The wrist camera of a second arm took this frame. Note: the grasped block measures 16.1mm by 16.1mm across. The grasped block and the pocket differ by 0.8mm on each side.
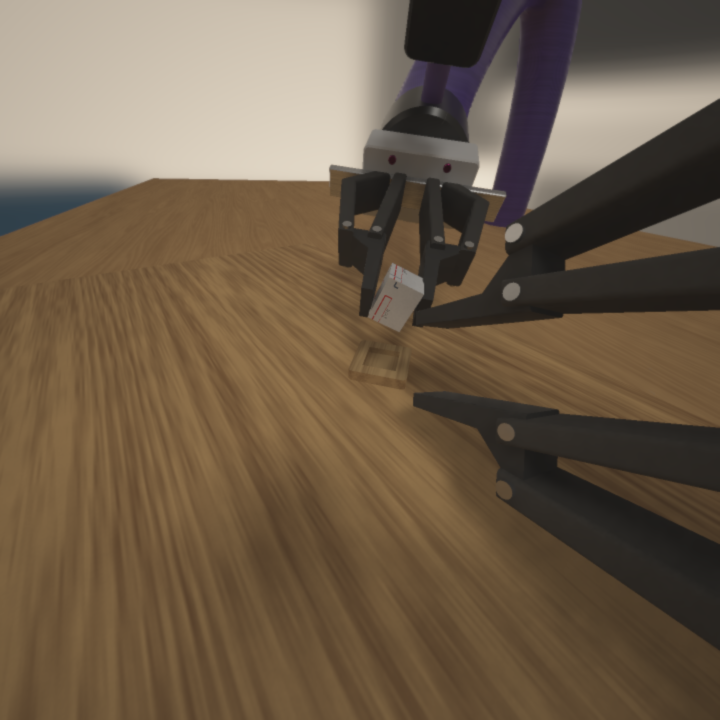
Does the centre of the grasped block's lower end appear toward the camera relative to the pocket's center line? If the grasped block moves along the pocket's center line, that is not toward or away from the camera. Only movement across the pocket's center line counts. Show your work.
Bottom at [385, 315], pocket at [381, 358]
Gap along the axis ≈ 26.7 mm
Pushed straight in, it lands at [380, 360]
Its miss has a component of 2.4 px toward the camera
Scale that way ≈ 1.1 px/mm
Offset = 2.4 / 1.1 = 2.2 mm
Answer: Yes
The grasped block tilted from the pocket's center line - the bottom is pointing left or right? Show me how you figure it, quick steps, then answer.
Bottom at [385, 315]
20 mm back along its center line: [406, 280]
If it were straight, that would be at [389, 274]
The difference has a component of 17.1 px right
At about 2.32 px/mm, that's 17.1 / 2.32 = 7.4 mm
Its back end leans asin(7.4 / 20) = 22° that way, so its bottom points left
Answer: Left
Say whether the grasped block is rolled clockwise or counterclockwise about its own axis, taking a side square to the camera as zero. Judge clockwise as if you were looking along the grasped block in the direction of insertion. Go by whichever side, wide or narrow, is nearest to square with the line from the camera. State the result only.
Counterclockwise
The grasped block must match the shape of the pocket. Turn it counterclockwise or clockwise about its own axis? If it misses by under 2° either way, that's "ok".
Clockwise
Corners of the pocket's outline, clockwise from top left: [369, 346], [400, 352], [395, 371], [362, 364]
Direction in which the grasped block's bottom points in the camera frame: [-0.39, 0.67, 0.63]
